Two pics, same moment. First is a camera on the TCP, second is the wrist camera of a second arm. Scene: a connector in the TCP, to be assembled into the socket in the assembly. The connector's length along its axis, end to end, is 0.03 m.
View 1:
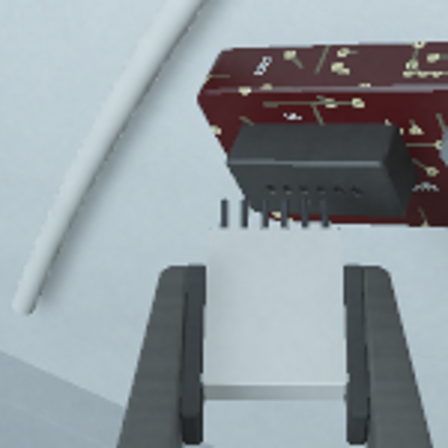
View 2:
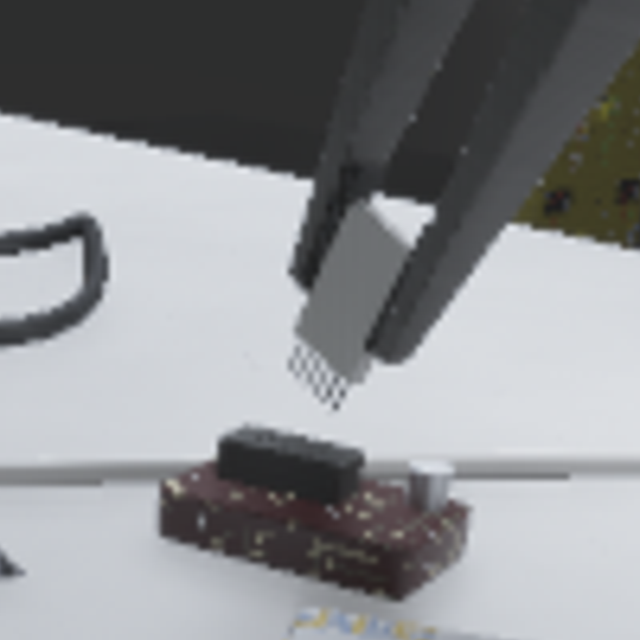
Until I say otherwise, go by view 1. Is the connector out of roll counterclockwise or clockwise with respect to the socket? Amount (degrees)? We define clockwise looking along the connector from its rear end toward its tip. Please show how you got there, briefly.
Across its tip, its midline runs from (222, 201) to (327, 201)
Matched to the socket, that would run from (226, 213) to (324, 188)
So it's rolled about 20° clockwise
Answer: 20° clockwise
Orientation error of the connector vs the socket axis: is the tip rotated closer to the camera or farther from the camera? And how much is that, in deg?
12° farther
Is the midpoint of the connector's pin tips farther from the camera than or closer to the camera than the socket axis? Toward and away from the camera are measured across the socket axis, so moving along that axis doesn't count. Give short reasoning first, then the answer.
View 1: tip at (274, 201), socket at (313, 190)
View 2: tip at (310, 390), socket at (291, 443)
Let g be the gap along the axis, d the offset away from view 1's camera, and s the offset to the right in view 1
s ≈ -4.1 mm
In view 1 it looks 3.2 mm out along the axis: 0.82 g + 0.57 d + 0.01 s = 3.2
In view 2 it looks 2.3 mm across the axis (right is positive): -0.86 d + 0.51 s = 2.3
Solving: g = 7.5 mm, d = -5.1 mm
Answer: Closer
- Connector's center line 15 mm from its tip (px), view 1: (274, 291)
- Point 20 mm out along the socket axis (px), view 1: (264, 310)
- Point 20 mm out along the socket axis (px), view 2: (304, 323)
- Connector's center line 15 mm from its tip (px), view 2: (349, 311)
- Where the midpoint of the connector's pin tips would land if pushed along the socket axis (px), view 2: (305, 433)
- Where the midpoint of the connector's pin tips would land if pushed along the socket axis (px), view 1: (293, 157)
